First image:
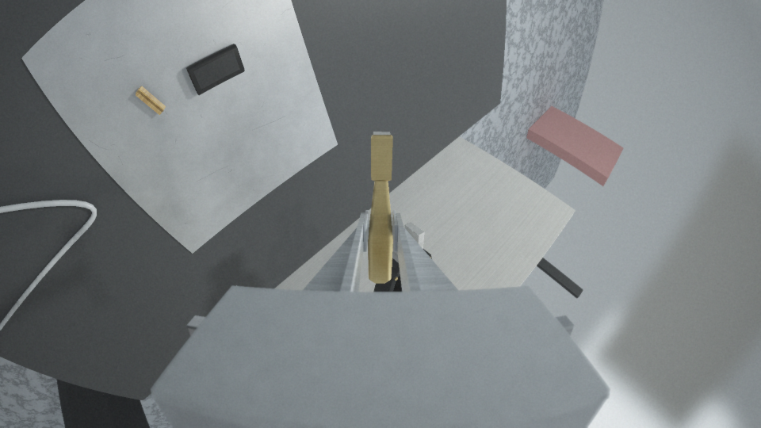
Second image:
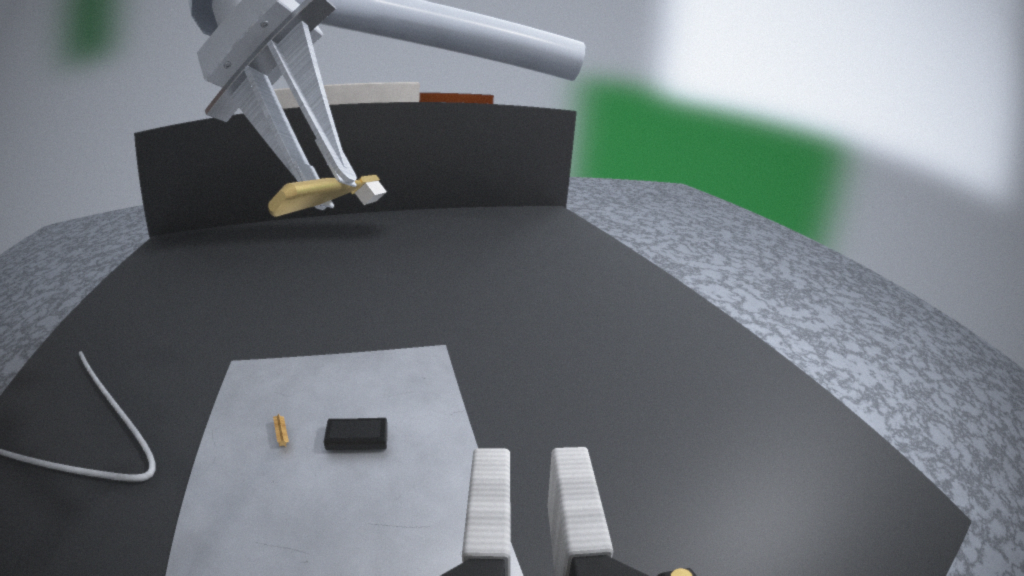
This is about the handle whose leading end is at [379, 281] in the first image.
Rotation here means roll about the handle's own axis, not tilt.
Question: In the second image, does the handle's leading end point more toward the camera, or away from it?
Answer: Toward
